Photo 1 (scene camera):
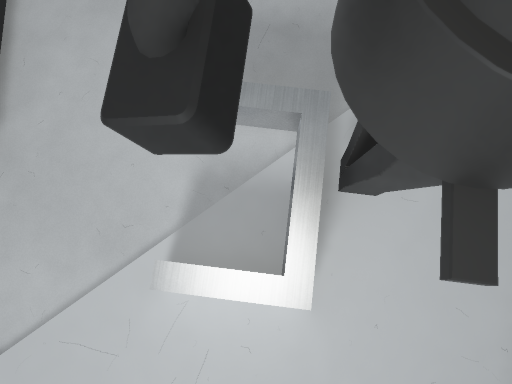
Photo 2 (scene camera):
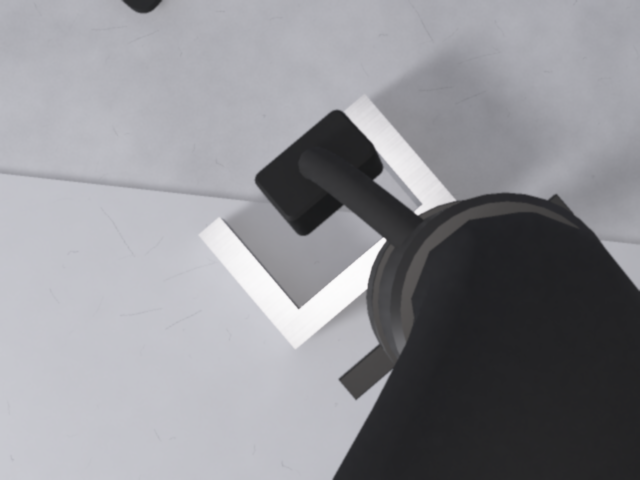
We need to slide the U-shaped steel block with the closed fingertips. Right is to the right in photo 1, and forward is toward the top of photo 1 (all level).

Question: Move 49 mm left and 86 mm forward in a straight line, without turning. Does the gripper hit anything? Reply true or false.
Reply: true
